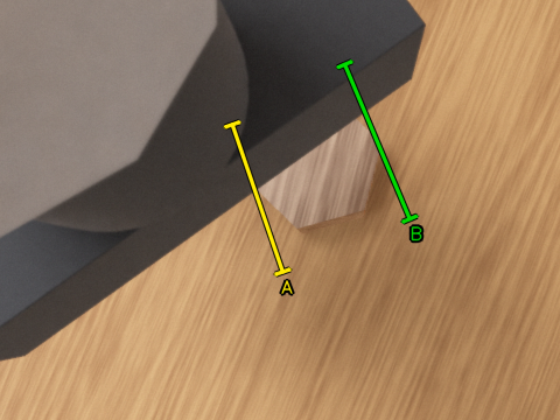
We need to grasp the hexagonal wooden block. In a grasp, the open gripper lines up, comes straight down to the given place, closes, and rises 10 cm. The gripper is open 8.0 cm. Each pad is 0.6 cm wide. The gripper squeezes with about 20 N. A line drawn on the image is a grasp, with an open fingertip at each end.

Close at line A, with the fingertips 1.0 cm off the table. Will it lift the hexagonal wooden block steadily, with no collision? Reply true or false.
false
